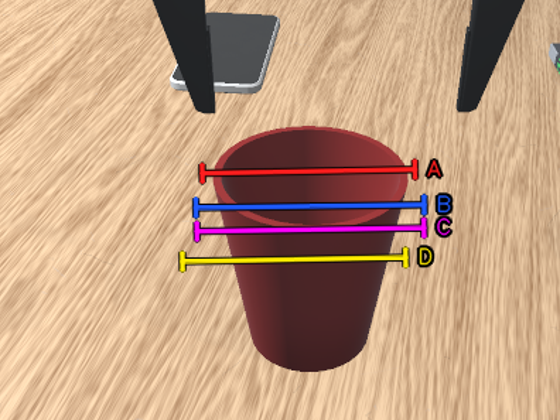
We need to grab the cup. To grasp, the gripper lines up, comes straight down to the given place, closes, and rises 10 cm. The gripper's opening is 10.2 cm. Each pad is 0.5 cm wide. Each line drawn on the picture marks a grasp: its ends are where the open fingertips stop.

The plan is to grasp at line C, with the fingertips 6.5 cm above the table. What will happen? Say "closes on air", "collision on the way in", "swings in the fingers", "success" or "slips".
success
